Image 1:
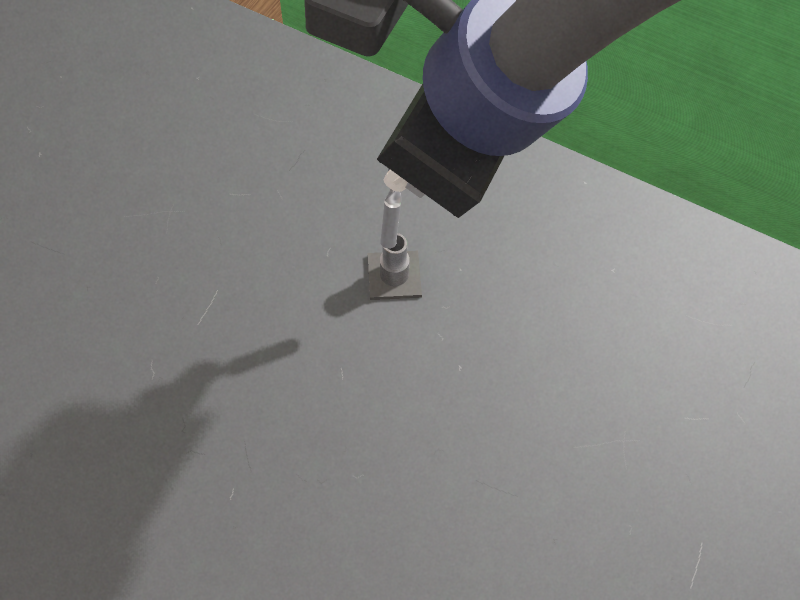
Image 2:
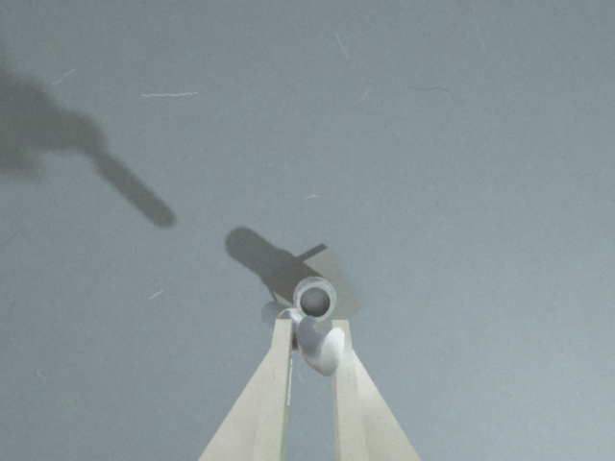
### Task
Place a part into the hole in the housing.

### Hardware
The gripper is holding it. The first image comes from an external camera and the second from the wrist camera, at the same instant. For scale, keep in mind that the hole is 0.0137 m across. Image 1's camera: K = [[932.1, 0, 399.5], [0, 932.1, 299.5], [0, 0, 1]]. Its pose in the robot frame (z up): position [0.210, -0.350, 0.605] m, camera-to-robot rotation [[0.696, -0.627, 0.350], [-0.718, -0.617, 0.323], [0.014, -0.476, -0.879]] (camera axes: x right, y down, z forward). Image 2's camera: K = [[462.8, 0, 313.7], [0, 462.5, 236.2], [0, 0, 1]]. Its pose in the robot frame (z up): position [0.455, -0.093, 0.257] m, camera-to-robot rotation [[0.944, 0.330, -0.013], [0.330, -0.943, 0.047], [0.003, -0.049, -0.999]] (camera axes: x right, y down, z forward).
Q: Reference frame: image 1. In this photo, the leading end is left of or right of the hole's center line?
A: Left

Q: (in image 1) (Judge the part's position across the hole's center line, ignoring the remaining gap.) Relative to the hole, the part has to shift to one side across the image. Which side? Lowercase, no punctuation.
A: right

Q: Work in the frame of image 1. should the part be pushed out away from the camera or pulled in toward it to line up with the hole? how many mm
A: pushed out away from the camera, 16 mm

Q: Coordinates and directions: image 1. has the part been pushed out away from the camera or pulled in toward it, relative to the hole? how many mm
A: pulled in toward the camera, 16 mm

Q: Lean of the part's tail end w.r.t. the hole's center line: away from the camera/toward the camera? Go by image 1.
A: Away

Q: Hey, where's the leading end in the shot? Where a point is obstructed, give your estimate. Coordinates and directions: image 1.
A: (388, 243)

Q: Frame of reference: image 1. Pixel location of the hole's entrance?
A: (394, 243)

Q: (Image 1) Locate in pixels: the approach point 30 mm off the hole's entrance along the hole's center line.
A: (395, 219)

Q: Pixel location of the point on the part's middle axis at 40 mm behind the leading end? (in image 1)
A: (393, 200)

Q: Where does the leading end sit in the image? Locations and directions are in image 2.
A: (273, 314)

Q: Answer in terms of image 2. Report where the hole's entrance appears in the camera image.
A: (315, 302)

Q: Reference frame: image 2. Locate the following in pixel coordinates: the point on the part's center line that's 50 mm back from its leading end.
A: (298, 330)

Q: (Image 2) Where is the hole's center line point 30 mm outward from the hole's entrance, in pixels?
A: (315, 309)

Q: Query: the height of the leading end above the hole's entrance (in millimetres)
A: 25 mm

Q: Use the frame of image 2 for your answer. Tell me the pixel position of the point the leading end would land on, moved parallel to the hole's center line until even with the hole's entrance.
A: (278, 307)

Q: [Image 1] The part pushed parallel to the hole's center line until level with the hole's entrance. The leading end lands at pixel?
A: (388, 262)
